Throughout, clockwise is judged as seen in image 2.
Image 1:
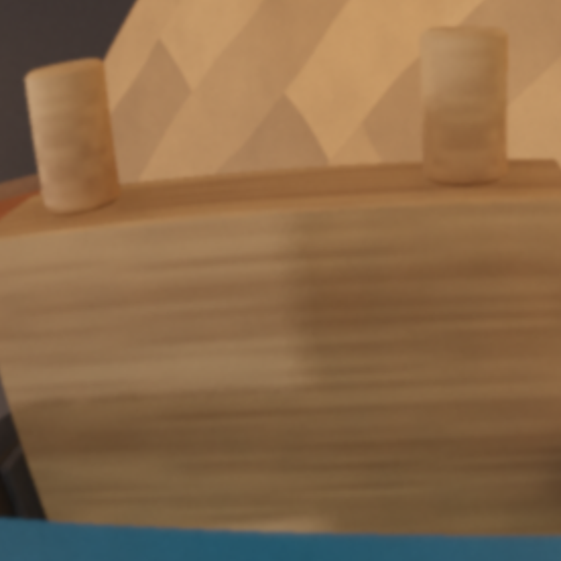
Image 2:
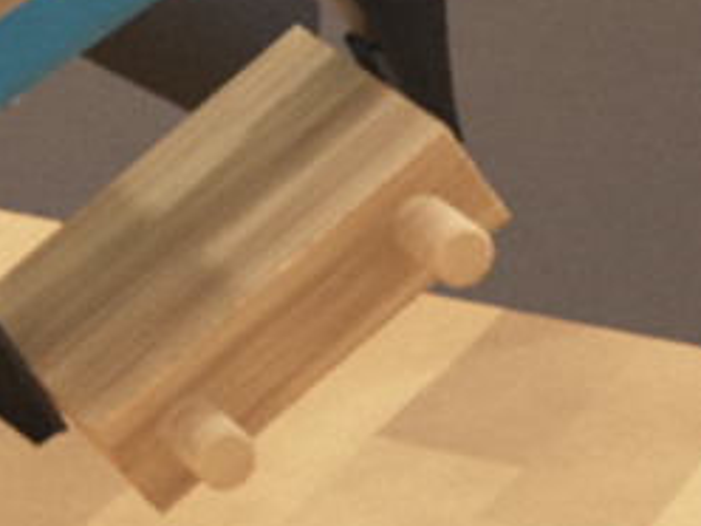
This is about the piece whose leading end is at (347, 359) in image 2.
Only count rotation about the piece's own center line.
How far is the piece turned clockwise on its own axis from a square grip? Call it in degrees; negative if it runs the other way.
-5
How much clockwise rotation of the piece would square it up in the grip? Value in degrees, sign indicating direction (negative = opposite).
5
